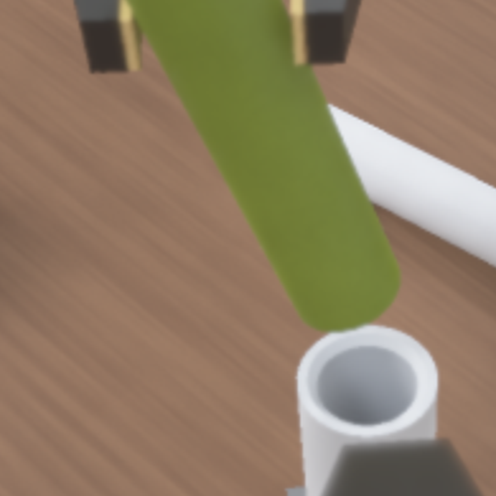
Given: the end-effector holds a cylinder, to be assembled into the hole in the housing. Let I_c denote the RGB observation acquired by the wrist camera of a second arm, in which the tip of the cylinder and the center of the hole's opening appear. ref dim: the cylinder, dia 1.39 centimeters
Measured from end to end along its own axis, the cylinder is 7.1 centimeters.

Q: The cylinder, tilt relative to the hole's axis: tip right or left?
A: Right
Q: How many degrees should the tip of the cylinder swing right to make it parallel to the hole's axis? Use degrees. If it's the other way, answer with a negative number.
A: -16
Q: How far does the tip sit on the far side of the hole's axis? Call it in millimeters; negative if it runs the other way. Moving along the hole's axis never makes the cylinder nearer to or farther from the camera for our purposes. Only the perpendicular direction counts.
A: -3.0
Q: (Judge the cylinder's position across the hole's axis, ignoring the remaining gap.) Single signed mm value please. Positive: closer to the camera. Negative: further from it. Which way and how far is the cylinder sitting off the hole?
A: 3.0
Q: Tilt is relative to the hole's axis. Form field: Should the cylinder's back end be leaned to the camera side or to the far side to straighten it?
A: The back end should be leaned 2° to the far side.
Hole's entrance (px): (367, 379)
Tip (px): (347, 287)
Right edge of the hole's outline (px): (418, 377)
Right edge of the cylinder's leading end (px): (400, 276)
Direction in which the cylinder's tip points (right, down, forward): [0.27, 0.49, 0.83]
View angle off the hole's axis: 39°
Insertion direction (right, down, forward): [-0.01, 0.55, 0.84]
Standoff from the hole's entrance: 22.0 mm
